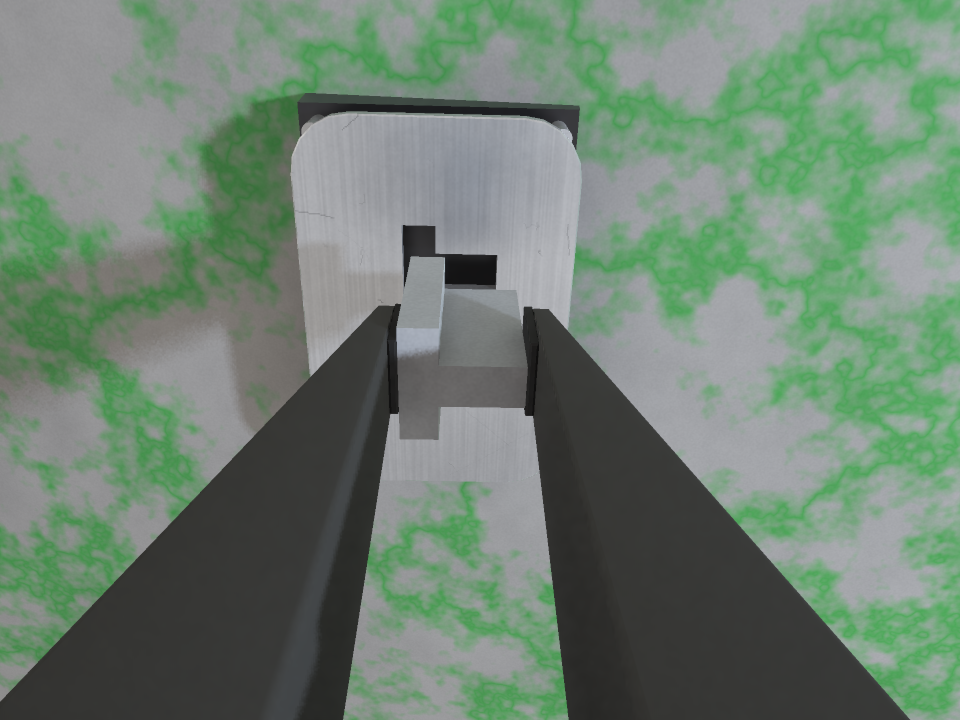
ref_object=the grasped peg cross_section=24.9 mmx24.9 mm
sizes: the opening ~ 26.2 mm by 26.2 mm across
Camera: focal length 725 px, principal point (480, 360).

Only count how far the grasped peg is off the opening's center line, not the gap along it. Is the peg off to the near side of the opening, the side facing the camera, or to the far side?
near

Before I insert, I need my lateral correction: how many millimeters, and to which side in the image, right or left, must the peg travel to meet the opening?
4 mm, left

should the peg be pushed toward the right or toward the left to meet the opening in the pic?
toward the left
